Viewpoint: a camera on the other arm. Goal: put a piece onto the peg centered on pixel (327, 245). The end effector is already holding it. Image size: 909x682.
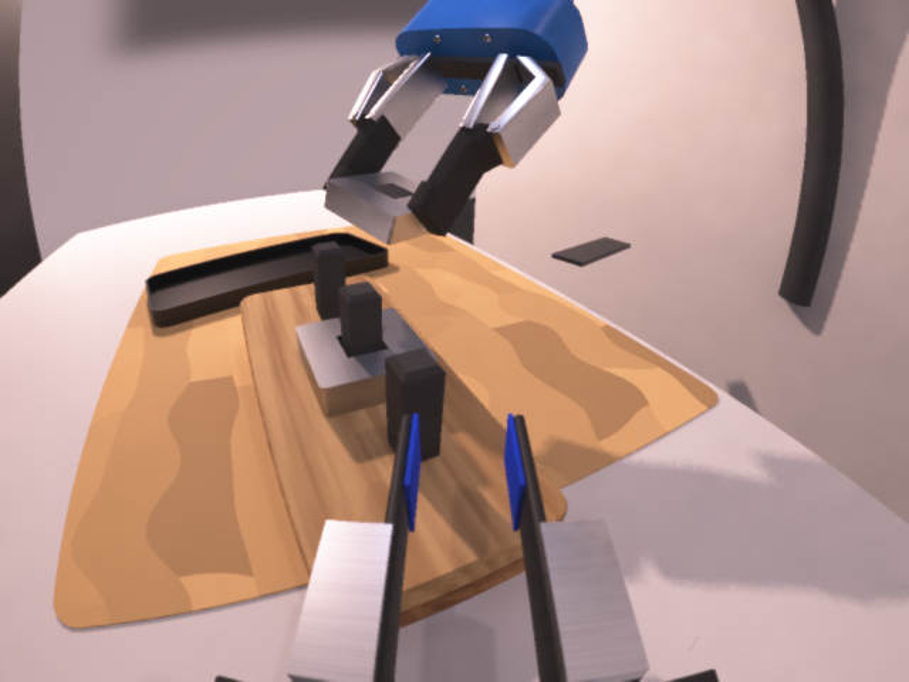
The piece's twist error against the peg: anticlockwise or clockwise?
The twist error is anticlockwise.
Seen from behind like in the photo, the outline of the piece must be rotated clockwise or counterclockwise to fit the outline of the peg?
clockwise
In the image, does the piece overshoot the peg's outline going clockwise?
No.
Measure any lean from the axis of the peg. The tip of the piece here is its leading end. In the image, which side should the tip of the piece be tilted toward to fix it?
Right
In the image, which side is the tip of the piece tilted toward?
Left
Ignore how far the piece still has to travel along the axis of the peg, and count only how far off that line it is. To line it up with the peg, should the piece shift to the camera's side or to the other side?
the camera's side
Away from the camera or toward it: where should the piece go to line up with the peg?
Toward it
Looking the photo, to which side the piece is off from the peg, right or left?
Right
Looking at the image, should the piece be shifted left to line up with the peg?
Yes
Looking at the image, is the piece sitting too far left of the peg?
No
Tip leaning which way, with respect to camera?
Away from the camera.
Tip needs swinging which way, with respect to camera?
Toward the camera.
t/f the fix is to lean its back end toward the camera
false
